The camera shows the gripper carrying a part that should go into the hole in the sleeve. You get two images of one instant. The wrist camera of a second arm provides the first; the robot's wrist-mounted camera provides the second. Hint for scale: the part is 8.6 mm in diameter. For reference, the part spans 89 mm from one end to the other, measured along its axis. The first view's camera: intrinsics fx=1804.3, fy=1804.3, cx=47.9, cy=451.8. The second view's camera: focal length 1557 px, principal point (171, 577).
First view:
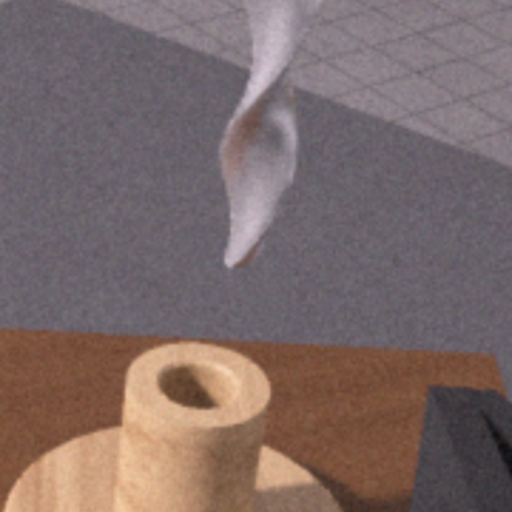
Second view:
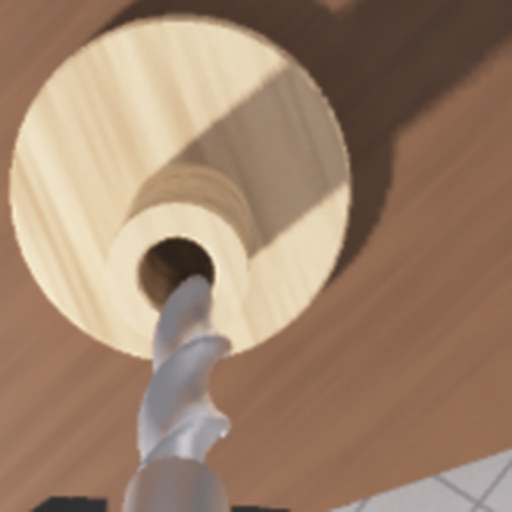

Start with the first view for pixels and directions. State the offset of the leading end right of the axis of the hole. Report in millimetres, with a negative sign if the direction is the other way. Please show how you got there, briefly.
Leading end at (244, 248), hole at (198, 383)
Gap along the axis ≈ 19.9 mm
Pushed straight in, it lands at (225, 387)
Its miss has a component of 26.9 px right
Scale that way ≈ 8.16 px/mm
Offset = 26.9 / 8.16 = 3.3 mm
=> 3.3
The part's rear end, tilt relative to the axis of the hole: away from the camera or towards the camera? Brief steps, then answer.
If it were straight, the part would be seen about 59° from end-on
It's seen about 56° from end-on
Its rear end leans 59 - 56 = 3° towards the camera, so its leading end points away from the camera
=> Towards
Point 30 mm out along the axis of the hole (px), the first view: (226, 168)
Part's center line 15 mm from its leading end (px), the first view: (260, 136)
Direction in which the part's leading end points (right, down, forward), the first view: [-0.04, 0.75, 0.66]
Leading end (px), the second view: (196, 312)
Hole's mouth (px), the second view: (177, 275)
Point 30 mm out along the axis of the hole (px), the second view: (161, 345)
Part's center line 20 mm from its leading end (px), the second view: (189, 375)
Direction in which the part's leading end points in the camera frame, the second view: [0.05, -0.47, 0.88]
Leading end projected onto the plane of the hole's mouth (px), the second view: (203, 269)
